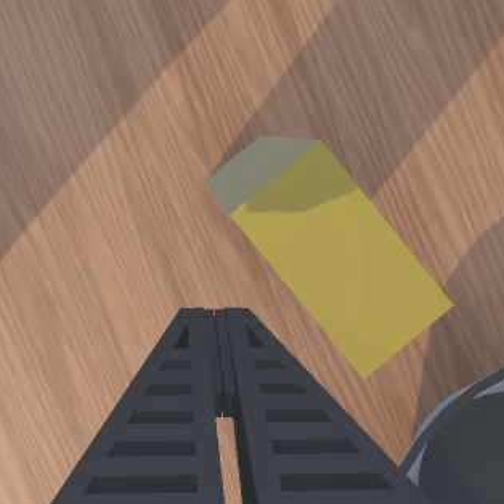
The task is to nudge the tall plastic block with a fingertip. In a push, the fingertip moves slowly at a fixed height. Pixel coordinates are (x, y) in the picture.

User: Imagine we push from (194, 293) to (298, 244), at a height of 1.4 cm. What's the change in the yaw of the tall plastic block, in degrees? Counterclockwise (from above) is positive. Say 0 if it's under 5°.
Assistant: 38

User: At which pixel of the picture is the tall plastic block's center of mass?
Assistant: (299, 228)

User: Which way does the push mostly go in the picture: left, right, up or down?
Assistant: right
